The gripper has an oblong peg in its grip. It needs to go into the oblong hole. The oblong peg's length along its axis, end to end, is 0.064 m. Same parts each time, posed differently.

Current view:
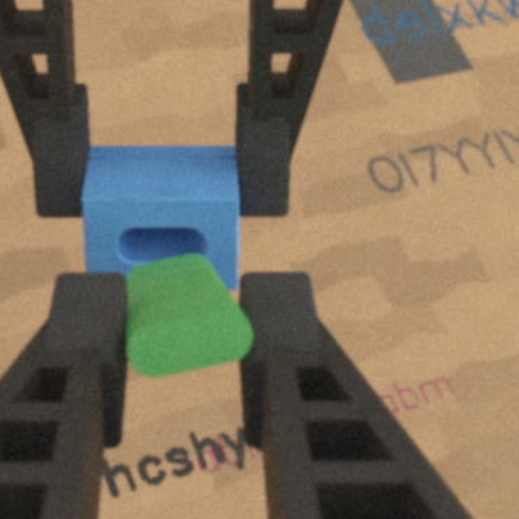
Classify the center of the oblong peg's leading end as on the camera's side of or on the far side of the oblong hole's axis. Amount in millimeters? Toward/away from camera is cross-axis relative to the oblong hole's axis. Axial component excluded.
Far side, 1.9 mm
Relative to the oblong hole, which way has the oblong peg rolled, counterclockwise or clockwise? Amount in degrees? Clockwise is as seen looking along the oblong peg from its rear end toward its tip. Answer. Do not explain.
Counterclockwise, 11°
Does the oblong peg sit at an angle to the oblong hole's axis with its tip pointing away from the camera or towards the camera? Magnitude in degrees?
Away, 23°
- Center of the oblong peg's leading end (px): (169, 277)
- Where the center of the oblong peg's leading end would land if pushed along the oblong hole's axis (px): (169, 256)
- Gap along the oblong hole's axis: 7.5 mm

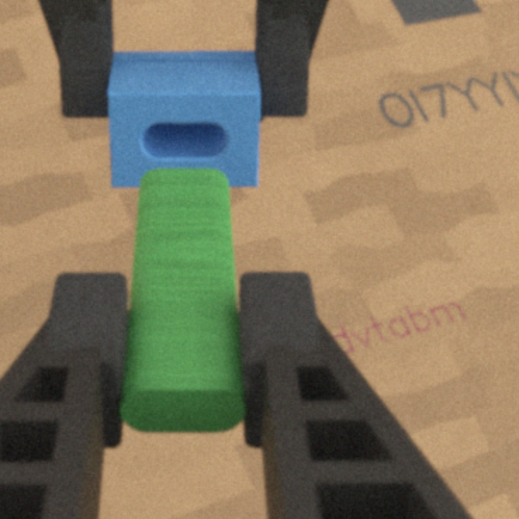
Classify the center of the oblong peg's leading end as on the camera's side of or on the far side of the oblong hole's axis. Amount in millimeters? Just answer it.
0.0 mm
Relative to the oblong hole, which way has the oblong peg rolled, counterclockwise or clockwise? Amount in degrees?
0°
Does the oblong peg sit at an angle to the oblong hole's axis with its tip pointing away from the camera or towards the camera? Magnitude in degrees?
0°
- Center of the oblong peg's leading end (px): (184, 185)
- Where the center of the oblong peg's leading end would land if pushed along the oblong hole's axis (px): (184, 141)
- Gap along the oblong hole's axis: 19.0 mm

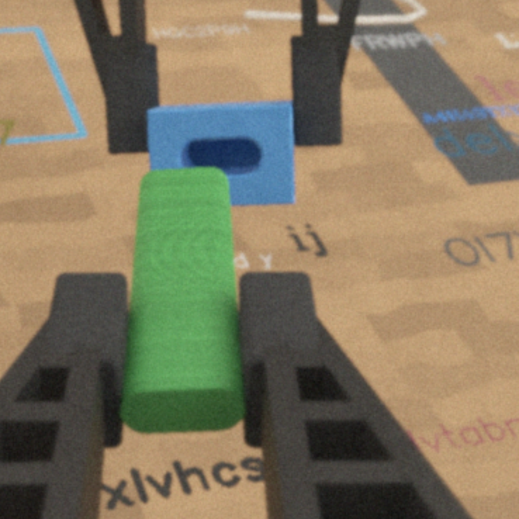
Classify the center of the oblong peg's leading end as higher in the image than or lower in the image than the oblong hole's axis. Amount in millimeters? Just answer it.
Lower, 2.5 mm
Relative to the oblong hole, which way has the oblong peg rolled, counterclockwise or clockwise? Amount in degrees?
Clockwise, 1°
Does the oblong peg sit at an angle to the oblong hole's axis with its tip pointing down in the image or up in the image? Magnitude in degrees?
Up, 19°
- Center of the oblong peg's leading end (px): (184, 185)
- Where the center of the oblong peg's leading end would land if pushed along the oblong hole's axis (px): (197, 170)
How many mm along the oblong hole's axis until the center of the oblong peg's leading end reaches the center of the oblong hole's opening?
Hard to tell from nearly end-on: probably 8 to 32 mm. A look from the side would help.

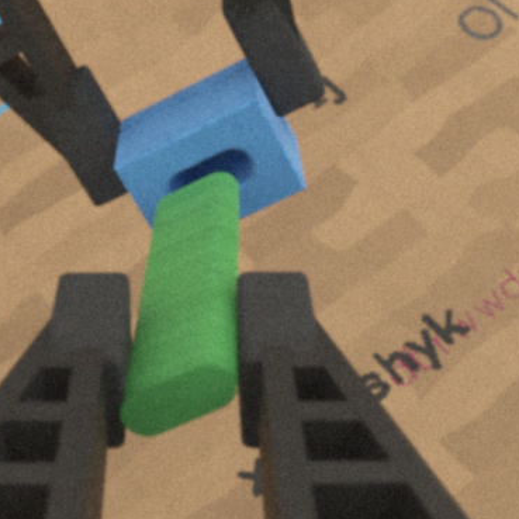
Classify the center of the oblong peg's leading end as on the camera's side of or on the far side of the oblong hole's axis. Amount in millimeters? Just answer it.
Far side, 2.4 mm
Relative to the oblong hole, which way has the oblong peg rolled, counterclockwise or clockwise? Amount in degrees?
0°
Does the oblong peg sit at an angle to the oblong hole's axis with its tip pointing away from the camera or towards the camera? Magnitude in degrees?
Away, 3°
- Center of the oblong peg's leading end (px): (197, 200)
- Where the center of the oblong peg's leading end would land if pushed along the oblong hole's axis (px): (197, 192)
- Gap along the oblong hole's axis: 3.3 mm

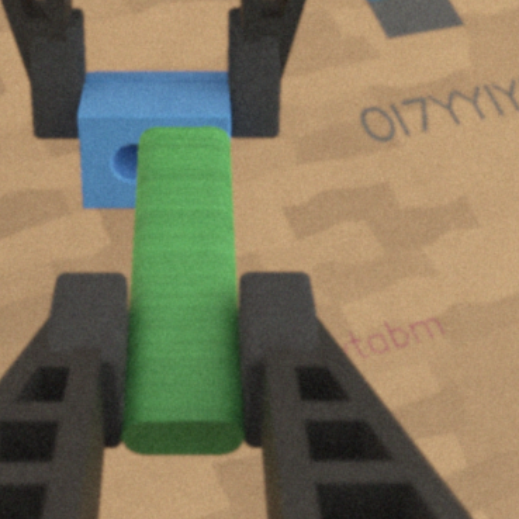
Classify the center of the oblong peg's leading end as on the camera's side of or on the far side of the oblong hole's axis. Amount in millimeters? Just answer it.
Camera's side, 11.8 mm
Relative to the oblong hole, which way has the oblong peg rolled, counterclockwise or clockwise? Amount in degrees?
0°
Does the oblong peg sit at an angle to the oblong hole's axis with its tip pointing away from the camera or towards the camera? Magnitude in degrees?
Towards, 11°
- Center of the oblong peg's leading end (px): (184, 142)
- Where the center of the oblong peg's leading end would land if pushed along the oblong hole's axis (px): (184, 103)
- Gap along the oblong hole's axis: 17.6 mm

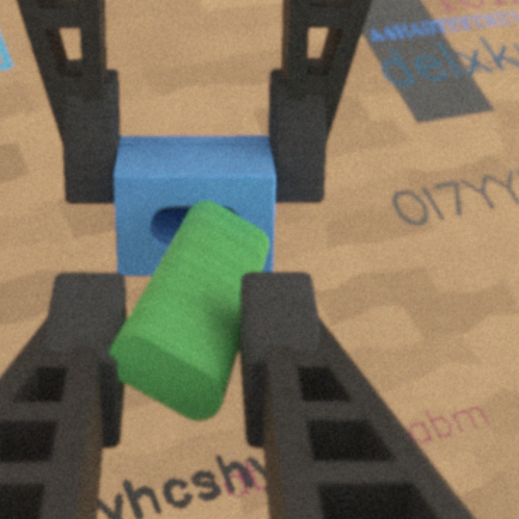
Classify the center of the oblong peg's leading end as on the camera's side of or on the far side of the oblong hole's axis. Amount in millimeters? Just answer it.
Far side, 0.4 mm
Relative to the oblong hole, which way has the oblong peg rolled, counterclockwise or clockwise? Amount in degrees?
Clockwise, 29°
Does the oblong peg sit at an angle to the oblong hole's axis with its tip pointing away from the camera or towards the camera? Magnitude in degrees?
Away, 6°
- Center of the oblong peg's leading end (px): (228, 231)
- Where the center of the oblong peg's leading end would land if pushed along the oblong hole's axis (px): (228, 227)
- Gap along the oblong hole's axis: 1.5 mm

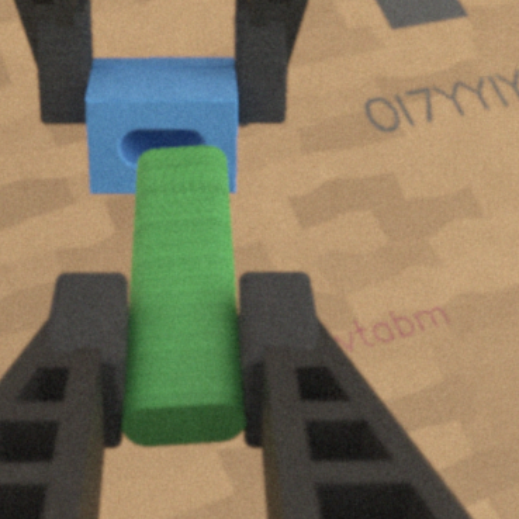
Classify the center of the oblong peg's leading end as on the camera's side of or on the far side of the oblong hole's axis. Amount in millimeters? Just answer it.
Camera's side, 5.3 mm
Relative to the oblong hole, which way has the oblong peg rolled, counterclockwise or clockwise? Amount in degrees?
Counterclockwise, 4°
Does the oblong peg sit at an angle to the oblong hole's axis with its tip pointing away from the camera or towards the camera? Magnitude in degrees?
Towards, 6°
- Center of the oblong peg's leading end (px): (181, 164)
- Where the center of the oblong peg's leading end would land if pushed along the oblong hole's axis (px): (182, 121)
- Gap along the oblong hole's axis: 18.7 mm

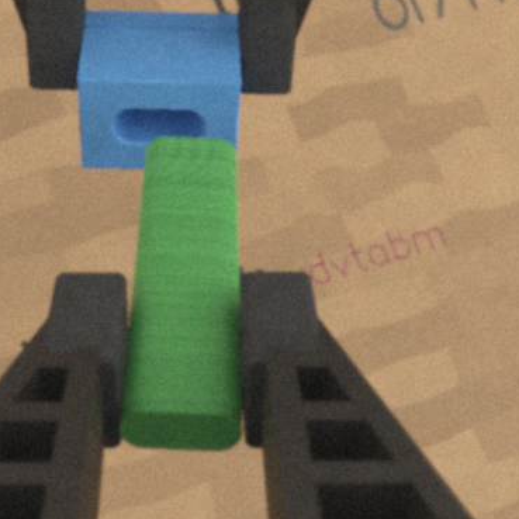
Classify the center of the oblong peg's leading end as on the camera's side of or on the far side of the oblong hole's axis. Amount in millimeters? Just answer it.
Camera's side, 1.1 mm
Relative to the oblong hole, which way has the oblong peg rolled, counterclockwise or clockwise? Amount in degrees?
Clockwise, 1°
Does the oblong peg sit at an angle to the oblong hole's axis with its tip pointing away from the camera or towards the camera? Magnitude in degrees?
Away, 4°
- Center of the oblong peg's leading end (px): (191, 154)
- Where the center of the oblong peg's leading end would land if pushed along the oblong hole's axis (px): (191, 123)
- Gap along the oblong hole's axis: 9.1 mm
